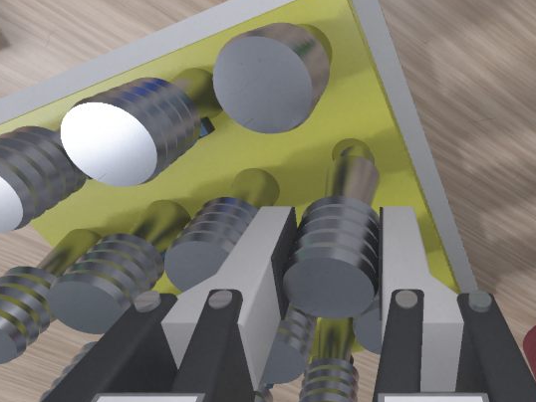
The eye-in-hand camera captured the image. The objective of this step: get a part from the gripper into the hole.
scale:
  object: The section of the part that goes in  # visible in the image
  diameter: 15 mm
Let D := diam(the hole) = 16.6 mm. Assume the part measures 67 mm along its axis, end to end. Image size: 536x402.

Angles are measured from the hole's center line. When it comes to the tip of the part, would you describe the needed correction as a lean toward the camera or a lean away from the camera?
Away
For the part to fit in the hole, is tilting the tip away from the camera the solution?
Yes
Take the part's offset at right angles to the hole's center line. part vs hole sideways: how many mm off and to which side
2.7 mm, right
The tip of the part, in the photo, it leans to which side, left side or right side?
right
